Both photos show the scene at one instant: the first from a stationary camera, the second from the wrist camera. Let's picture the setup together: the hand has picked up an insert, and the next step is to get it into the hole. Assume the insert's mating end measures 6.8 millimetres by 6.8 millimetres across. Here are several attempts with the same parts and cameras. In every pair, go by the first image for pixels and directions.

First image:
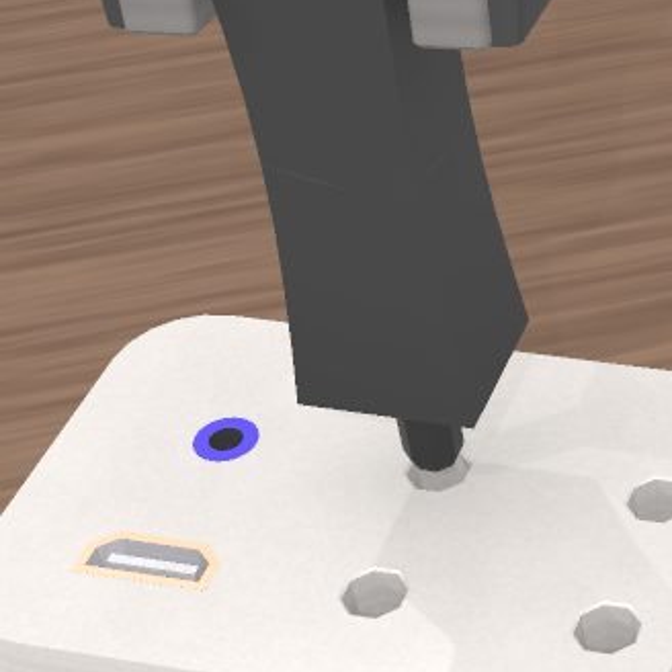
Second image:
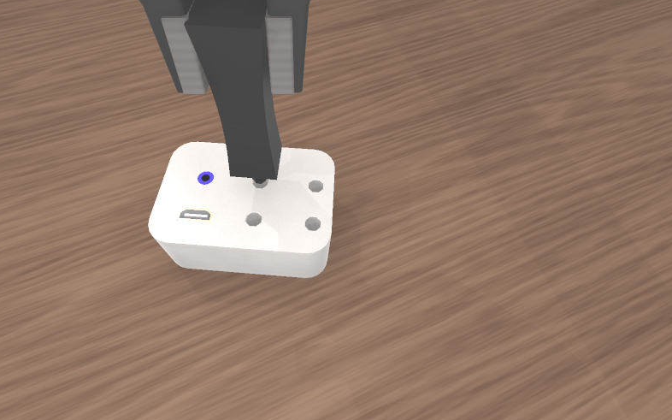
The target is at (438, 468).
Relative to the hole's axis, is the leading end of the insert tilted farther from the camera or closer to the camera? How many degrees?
0°
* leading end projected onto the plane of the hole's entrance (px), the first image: (438, 467)

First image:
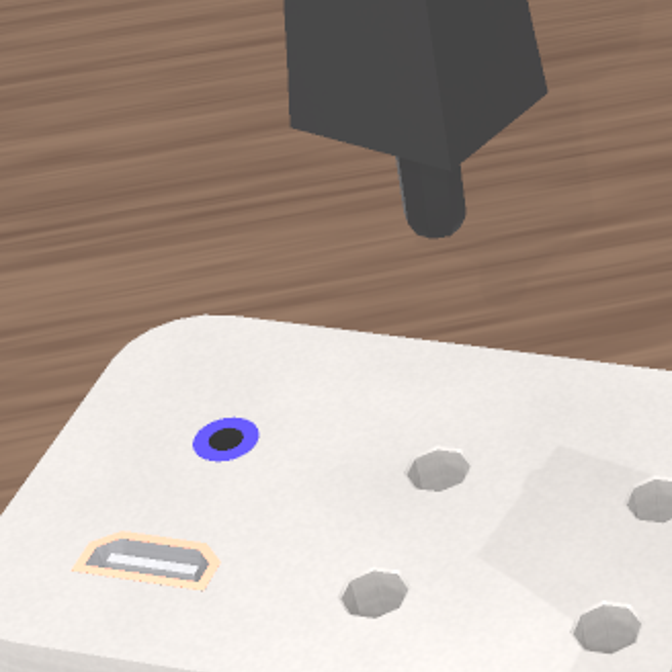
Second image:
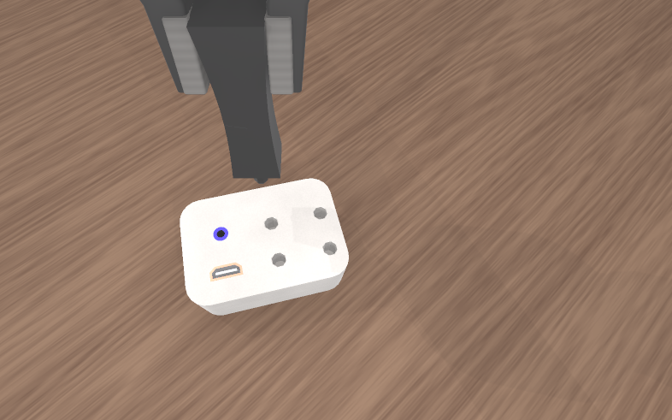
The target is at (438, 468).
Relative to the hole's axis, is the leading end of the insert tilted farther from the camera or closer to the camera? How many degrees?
closer, 4°
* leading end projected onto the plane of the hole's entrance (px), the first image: (471, 401)
